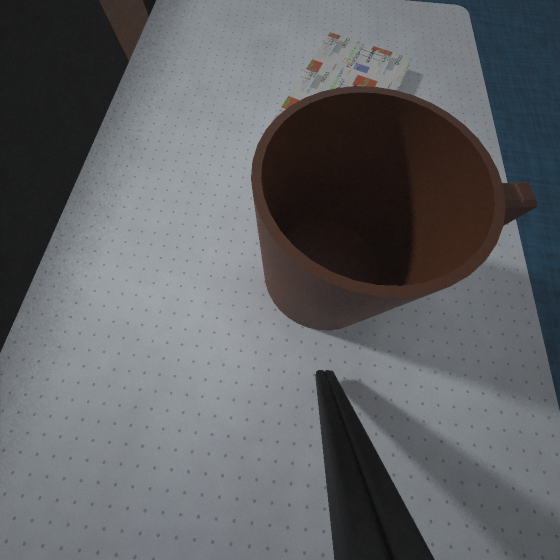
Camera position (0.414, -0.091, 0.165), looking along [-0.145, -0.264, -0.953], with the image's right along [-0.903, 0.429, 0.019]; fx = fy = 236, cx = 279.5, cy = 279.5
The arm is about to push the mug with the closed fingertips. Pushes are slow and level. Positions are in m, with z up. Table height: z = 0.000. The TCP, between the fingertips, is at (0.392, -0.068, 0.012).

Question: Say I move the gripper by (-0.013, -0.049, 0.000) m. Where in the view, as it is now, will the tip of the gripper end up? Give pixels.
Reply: (305, 294)

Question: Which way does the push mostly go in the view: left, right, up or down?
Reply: up

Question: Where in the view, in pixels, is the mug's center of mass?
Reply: (346, 246)

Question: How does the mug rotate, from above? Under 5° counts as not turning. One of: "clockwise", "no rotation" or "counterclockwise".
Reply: clockwise
